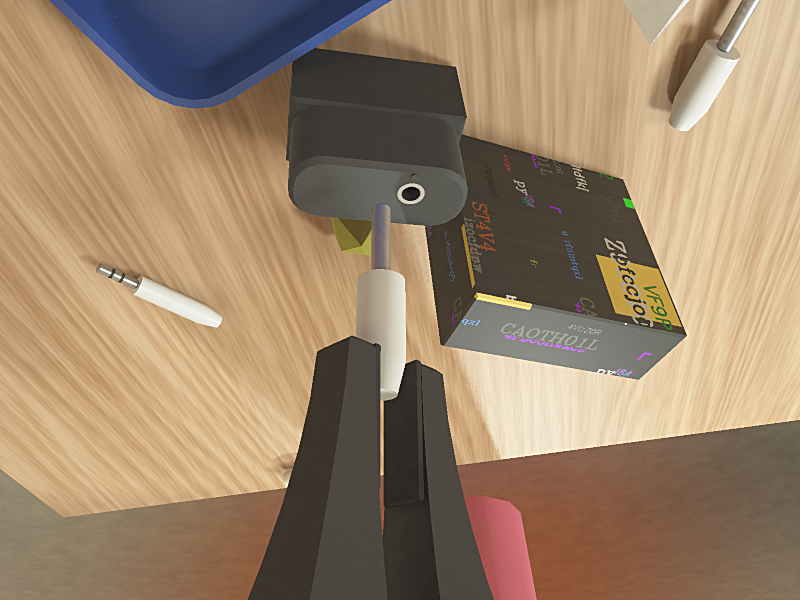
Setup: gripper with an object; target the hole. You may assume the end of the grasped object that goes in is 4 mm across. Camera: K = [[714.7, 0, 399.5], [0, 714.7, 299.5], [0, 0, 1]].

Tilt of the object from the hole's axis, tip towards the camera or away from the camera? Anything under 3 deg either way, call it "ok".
towards

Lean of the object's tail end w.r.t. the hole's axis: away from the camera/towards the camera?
away

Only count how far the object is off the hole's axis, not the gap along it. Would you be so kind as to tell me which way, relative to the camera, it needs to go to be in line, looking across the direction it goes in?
Away from the camera

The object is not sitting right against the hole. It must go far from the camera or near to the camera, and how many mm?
Far from the camera, by 9 mm.

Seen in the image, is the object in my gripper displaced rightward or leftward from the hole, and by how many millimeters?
Leftward, 7 mm

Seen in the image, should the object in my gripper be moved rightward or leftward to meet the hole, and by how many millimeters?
Rightward, 7 mm

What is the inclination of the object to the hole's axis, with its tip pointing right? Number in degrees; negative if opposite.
4

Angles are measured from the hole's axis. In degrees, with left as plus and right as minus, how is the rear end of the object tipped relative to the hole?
+4°
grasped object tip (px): [381, 207]
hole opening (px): [411, 193]
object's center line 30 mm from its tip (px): [380, 336]
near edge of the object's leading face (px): [380, 203]
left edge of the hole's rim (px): [401, 194]
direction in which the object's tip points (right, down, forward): [-0.01, -0.88, 0.47]
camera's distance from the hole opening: 16.7 cm
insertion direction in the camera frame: [-0.07, -0.77, 0.64]
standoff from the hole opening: 1.3 cm
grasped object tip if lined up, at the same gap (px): [415, 232]
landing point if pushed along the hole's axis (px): [378, 167]
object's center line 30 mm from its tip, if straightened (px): [389, 318]
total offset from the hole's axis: 1.1 cm
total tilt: 12 deg
